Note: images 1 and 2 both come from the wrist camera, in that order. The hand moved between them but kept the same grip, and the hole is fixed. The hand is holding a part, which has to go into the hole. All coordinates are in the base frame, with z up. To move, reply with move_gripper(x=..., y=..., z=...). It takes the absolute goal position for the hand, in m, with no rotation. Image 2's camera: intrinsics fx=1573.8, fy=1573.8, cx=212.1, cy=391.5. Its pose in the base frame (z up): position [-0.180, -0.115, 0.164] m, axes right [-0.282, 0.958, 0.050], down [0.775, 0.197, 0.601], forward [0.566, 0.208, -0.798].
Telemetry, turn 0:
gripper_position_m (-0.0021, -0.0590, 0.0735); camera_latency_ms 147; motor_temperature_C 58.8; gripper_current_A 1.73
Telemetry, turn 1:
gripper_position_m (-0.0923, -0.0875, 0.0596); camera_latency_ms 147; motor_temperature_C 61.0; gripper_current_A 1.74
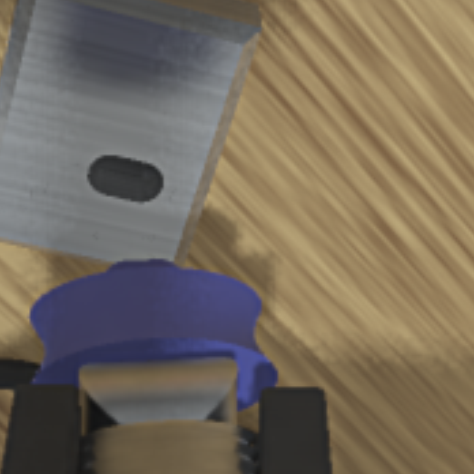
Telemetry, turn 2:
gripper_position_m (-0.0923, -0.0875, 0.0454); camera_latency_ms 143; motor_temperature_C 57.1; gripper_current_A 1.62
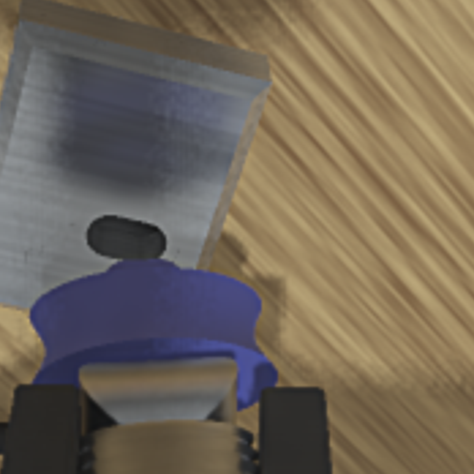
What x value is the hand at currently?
-0.0923 m

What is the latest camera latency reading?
143 ms

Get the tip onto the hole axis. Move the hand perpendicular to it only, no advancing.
move_gripper(x=-0.0903, y=-0.0887, z=0.0454)
